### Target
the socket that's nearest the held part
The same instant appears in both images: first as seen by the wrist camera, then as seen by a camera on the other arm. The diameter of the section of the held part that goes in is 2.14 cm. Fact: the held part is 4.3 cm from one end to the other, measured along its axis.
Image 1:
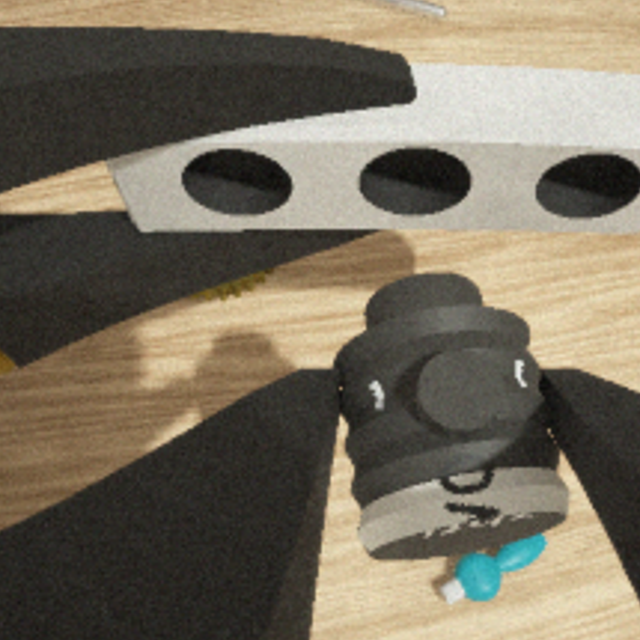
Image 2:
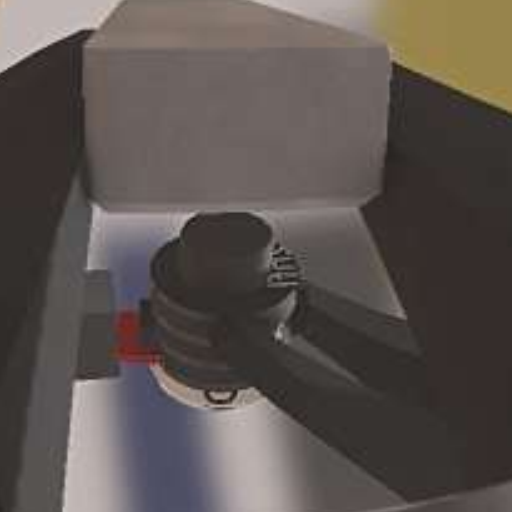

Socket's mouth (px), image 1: x=415, y=183
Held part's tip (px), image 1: x=421, y=301
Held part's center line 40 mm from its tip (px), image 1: x=464, y=520
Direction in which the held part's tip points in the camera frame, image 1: [-0.15, -0.89, 0.44]
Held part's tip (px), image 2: x=227, y=231
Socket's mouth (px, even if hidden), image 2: x=205, y=100
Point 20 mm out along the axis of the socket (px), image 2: x=203, y=188
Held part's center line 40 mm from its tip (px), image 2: x=217, y=357
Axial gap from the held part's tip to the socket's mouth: 30.6 mm
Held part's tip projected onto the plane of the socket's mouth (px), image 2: x=231, y=99
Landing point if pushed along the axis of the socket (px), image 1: x=418, y=166
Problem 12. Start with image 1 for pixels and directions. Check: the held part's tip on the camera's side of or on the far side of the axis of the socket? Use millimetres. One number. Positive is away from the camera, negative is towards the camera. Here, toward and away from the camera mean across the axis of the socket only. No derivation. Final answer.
-5.6
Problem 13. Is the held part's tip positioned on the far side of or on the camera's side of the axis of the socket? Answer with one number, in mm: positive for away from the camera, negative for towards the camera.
-5.6
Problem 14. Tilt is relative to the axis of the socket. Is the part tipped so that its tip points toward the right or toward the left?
Its tip points toward the left.
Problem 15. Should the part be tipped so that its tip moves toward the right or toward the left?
Its tip should move toward the right.
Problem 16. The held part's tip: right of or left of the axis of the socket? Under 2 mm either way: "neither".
neither
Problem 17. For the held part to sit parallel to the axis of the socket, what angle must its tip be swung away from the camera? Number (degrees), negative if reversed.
1
